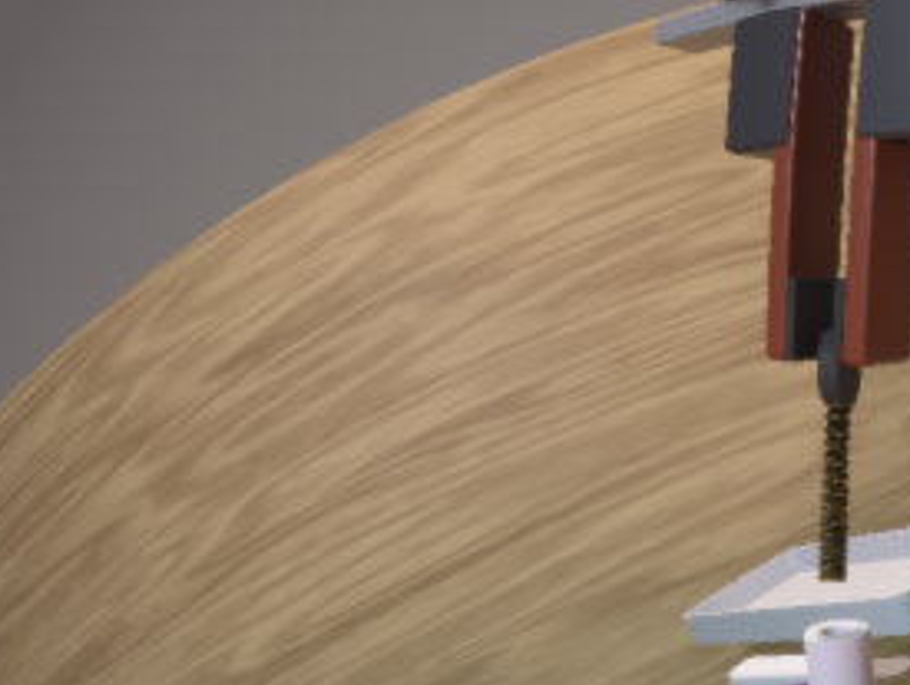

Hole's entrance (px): (836, 629)
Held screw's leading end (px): (832, 580)
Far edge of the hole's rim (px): (836, 624)
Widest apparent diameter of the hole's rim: 34 px
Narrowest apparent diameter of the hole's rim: 10 px
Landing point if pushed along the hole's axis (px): (836, 629)
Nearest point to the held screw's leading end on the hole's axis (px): (832, 580)
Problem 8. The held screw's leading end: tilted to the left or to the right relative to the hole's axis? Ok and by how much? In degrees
6.1° left
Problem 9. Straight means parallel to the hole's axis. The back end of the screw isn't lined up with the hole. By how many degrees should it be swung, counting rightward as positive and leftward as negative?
-6.1°
